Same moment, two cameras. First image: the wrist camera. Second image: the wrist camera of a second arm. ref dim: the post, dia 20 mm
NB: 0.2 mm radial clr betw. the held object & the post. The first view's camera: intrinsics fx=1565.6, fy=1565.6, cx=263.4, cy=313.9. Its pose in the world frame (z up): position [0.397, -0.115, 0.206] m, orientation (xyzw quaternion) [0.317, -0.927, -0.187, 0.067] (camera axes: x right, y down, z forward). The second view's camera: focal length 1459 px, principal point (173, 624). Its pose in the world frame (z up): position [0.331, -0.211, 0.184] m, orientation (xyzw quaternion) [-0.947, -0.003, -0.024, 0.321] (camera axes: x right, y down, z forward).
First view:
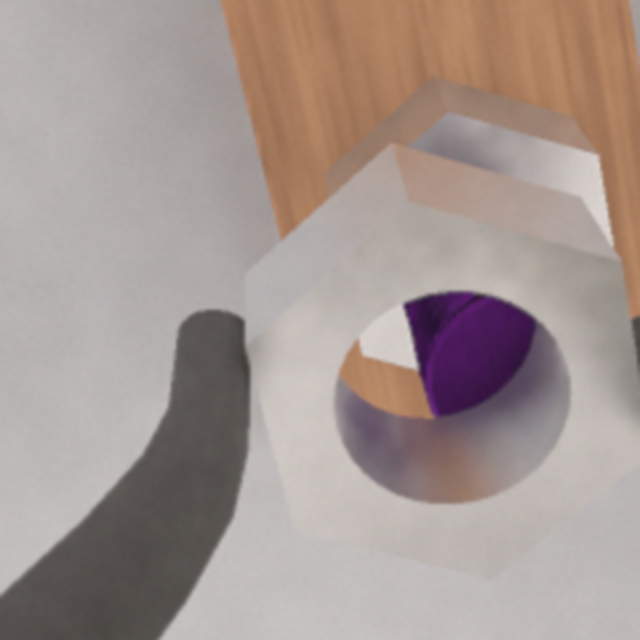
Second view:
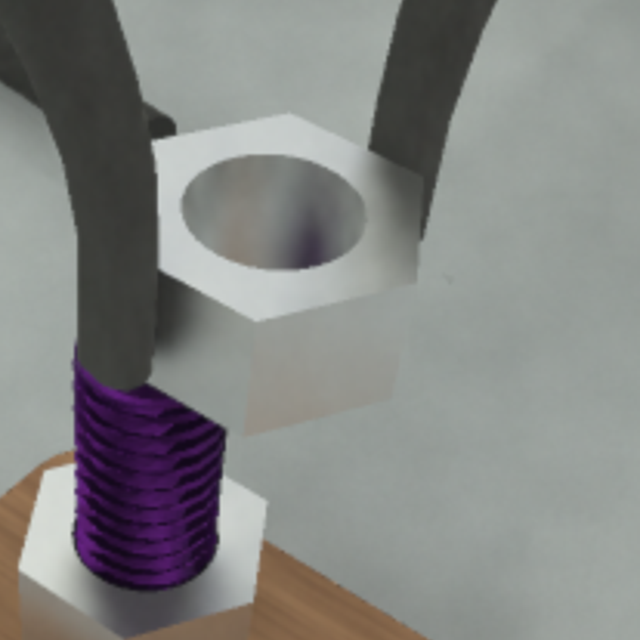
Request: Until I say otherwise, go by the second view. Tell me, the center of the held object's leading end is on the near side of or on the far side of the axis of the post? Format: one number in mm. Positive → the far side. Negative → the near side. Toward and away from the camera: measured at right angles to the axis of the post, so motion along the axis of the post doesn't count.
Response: +1.1

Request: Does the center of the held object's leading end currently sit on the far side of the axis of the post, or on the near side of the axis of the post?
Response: Far side

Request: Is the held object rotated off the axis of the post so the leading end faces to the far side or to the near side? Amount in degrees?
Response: 0 deg
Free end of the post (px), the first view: (522, 379)
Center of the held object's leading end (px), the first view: (430, 322)
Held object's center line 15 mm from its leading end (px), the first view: (449, 390)
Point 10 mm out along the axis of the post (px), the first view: (539, 425)
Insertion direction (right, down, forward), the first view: [-0.01, -0.39, 0.92]
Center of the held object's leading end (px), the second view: (260, 329)
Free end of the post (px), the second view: (154, 346)
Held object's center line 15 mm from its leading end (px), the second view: (272, 225)
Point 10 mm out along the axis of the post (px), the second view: (157, 280)
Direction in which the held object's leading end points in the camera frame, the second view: [-0.04, 0.60, 0.80]
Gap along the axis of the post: 3.2 mm
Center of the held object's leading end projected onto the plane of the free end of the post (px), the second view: (257, 349)
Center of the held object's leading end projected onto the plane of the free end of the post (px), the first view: (426, 310)
